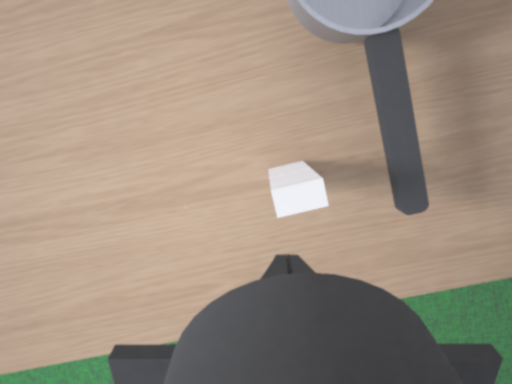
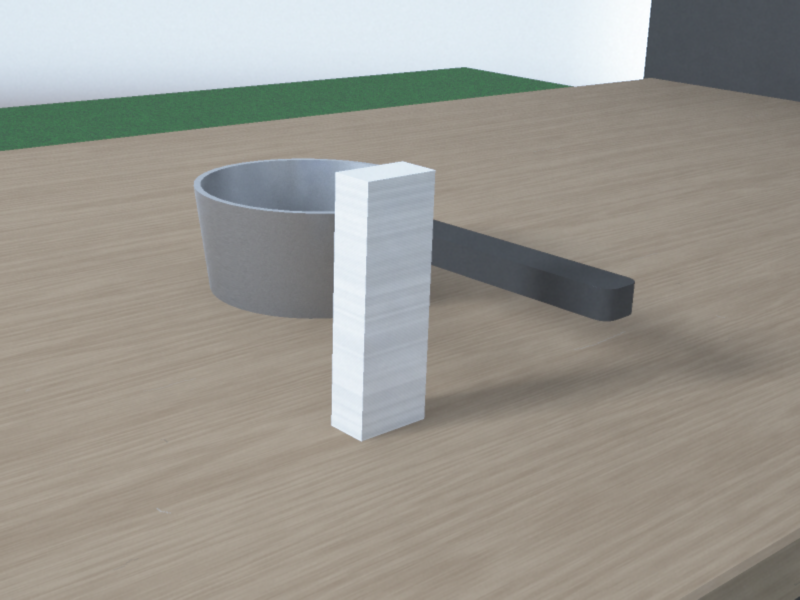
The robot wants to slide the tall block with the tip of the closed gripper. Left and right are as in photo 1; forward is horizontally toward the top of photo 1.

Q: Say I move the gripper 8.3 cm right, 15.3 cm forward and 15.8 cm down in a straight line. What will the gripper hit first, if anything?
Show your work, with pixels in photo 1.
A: Path of the gripper's tip: [286, 259] to [375, 10]
Height above the table: 16.8 cm to 1.0 cm
After 17.7 cm, a finger hits the pan at [370, 43].
Answer: The pan
